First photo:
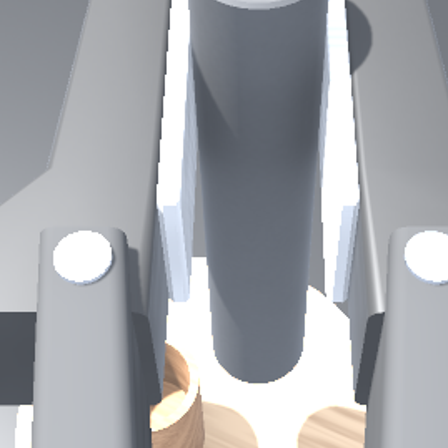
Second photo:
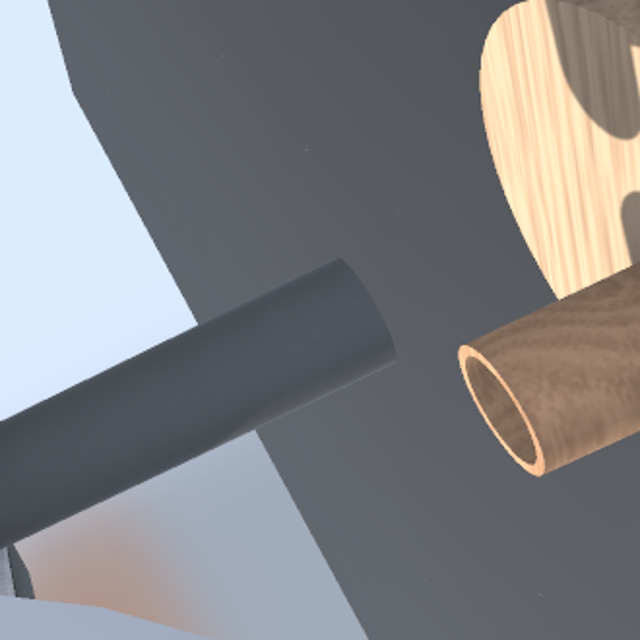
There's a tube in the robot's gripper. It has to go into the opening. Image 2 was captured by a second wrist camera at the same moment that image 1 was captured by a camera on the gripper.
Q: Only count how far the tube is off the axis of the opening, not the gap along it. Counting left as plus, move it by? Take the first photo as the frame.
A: 17.2 mm
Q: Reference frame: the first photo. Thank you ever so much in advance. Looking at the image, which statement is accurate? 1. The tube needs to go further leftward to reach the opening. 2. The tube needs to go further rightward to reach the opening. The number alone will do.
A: 1
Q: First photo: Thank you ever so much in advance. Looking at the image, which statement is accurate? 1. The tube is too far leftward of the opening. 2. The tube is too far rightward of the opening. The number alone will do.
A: 2
